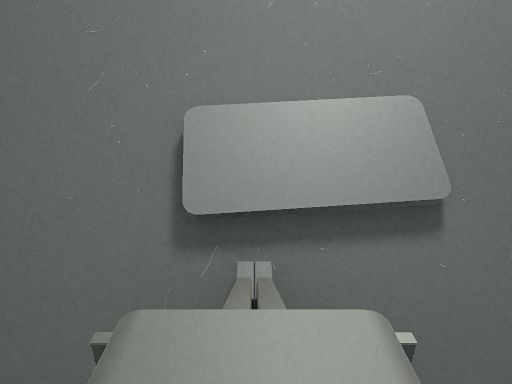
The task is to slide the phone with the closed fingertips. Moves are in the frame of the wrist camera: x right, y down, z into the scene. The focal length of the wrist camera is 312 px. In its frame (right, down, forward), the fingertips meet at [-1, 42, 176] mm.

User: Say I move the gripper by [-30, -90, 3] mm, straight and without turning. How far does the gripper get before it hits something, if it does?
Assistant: All the way

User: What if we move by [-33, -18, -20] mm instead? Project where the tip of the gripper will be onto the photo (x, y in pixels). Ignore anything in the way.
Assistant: [187, 239]

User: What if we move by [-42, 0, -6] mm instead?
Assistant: [176, 269]

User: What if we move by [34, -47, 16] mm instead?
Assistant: [308, 183]

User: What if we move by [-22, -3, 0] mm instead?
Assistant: [215, 261]
